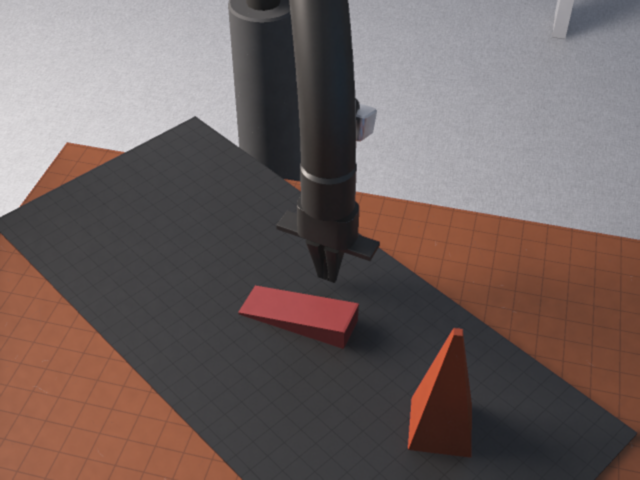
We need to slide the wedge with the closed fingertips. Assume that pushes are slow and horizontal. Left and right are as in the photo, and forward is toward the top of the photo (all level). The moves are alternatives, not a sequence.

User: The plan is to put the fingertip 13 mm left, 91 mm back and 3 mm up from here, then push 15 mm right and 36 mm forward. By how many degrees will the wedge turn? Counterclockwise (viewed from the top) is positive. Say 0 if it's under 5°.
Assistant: 13

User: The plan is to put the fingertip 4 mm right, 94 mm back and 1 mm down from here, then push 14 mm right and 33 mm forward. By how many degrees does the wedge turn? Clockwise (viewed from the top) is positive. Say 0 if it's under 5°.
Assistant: -16

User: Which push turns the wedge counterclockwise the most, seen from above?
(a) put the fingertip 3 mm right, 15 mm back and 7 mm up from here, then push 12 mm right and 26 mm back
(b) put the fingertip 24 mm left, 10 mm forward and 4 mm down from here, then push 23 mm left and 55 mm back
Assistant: (b)

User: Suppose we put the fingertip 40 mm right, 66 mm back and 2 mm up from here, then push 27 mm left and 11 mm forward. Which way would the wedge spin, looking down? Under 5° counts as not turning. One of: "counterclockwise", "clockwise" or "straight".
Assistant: straight

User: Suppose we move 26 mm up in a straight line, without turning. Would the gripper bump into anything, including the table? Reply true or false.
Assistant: false

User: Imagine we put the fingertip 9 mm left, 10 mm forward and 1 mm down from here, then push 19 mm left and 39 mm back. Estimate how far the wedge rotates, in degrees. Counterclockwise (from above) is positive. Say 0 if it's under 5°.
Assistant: 15

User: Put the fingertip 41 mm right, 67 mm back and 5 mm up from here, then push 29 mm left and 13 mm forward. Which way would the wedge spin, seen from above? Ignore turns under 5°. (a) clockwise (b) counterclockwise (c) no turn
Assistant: c

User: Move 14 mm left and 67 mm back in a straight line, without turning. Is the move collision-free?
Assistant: No.

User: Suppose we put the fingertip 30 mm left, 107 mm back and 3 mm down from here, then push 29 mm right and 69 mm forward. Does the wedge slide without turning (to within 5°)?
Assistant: No.

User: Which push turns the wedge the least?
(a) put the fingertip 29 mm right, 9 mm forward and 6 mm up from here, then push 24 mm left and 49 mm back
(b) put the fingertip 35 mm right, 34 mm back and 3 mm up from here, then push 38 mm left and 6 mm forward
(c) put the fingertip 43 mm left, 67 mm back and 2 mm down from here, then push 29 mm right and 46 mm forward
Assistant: (b)

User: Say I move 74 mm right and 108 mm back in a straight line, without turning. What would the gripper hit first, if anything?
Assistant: The wedge
